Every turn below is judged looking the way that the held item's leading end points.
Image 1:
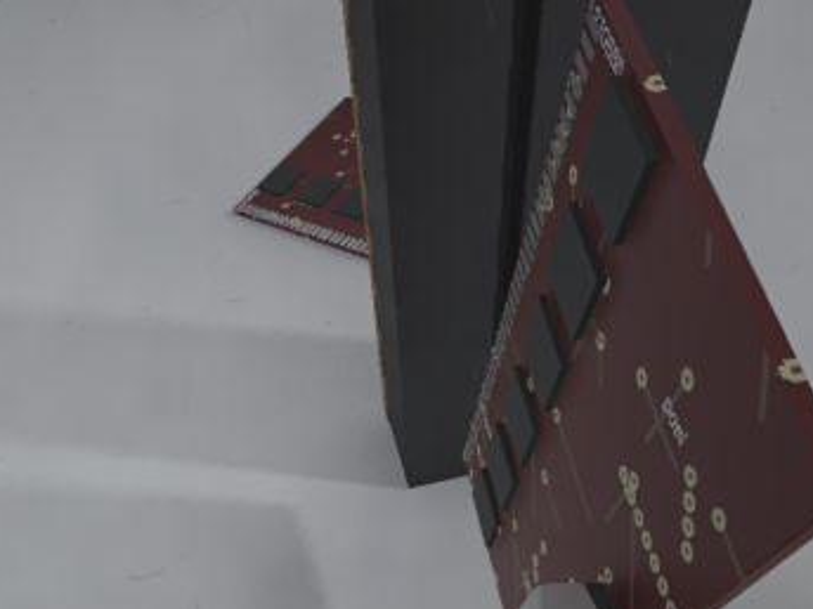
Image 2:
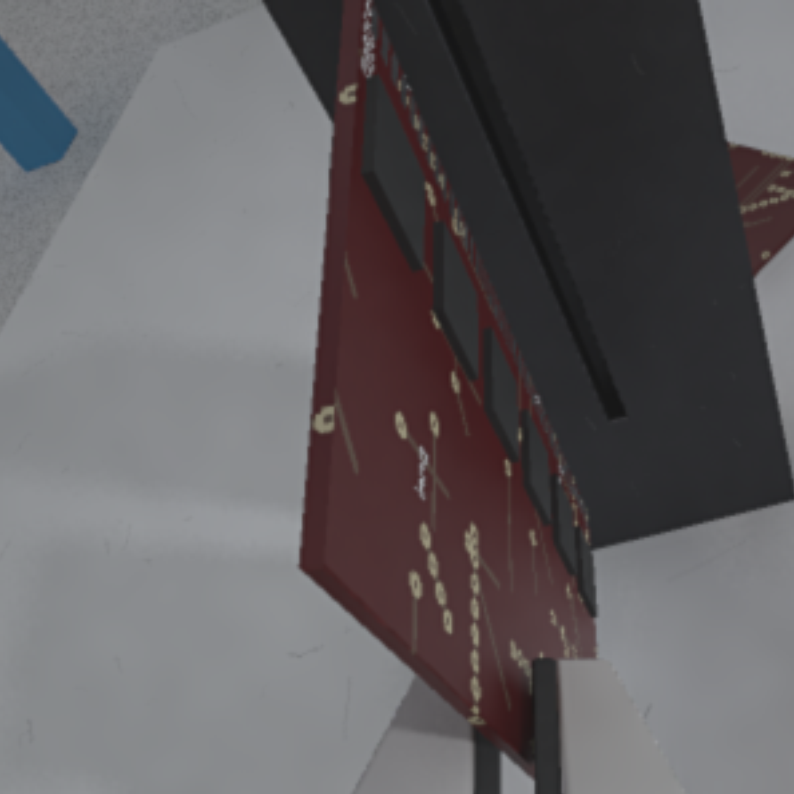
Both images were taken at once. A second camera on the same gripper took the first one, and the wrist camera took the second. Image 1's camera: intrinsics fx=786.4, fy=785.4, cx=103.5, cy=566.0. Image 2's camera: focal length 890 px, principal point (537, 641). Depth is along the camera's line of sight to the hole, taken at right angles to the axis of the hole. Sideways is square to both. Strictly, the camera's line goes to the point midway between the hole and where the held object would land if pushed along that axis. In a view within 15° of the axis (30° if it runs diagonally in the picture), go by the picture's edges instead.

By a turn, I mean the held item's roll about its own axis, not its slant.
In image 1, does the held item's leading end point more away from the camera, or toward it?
Away
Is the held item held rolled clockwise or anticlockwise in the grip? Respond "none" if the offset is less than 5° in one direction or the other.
Anticlockwise
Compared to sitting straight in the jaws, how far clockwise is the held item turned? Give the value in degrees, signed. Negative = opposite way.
-16
